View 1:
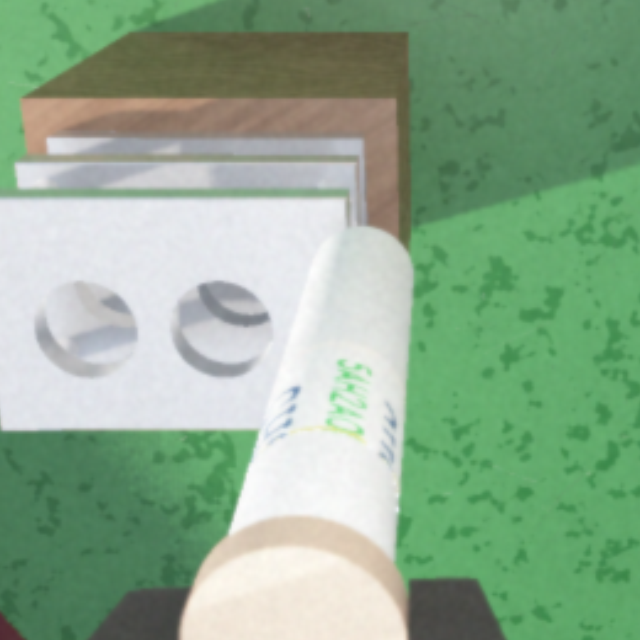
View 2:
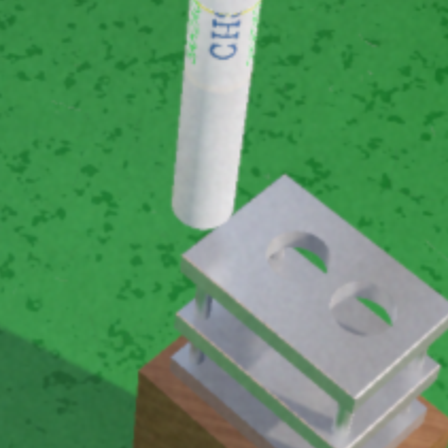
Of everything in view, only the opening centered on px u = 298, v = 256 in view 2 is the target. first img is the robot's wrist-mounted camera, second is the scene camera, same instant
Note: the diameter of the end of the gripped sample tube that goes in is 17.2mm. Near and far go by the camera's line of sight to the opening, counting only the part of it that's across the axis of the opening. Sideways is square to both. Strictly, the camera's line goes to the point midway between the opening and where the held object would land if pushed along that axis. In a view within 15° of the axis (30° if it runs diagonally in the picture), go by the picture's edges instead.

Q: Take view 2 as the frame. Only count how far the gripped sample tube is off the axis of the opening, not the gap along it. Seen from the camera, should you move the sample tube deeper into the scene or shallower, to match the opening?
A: Shallower

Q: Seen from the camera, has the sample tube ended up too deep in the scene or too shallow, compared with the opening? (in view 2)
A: Too deep

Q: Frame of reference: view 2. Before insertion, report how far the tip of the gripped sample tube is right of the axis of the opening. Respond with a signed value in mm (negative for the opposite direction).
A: -29.2

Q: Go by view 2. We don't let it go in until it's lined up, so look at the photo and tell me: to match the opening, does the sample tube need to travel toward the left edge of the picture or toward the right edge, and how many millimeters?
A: Toward the right edge, 29.2 mm
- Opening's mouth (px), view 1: (221, 330)
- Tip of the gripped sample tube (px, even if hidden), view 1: (363, 274)
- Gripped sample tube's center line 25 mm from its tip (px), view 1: (354, 321)
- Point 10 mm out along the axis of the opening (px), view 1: (213, 348)
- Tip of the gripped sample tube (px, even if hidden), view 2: (202, 206)
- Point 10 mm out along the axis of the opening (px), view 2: (302, 235)
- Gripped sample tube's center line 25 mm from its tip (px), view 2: (208, 150)
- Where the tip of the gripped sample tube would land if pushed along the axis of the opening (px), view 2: (199, 227)
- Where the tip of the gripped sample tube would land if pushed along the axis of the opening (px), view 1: (366, 258)
